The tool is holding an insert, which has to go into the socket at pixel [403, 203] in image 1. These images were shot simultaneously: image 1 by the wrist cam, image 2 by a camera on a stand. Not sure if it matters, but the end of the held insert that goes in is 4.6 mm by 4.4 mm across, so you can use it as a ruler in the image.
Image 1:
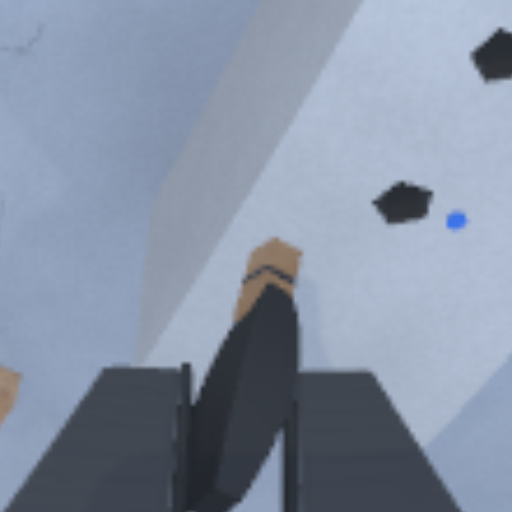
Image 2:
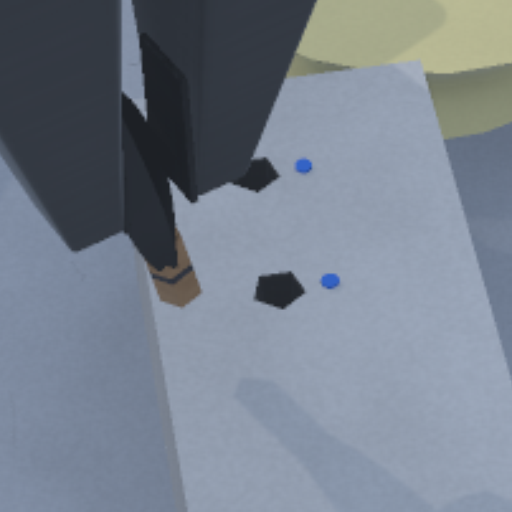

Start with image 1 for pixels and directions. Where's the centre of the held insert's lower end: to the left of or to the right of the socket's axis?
Left
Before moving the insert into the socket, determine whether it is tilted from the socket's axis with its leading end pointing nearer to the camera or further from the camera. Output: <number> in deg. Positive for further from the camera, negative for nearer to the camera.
5.6
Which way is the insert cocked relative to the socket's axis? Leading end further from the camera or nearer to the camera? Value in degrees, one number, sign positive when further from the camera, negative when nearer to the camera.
5.6
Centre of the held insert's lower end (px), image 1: [277, 256]
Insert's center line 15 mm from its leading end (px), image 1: [248, 375]
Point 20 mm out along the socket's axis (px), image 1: [428, 366]
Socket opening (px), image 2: [278, 289]
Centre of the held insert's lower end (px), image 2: [181, 292]
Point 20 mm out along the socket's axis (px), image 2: [270, 157]
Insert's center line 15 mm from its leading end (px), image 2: [145, 197]
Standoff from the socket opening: 7 mm
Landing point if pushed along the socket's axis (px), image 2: [185, 335]
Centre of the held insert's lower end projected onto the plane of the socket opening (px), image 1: [276, 206]
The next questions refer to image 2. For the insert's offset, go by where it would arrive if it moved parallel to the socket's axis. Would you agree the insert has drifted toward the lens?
Yes
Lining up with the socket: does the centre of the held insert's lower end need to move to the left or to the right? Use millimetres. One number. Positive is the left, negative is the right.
-11
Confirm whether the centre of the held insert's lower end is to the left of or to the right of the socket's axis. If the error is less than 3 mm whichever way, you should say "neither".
Left
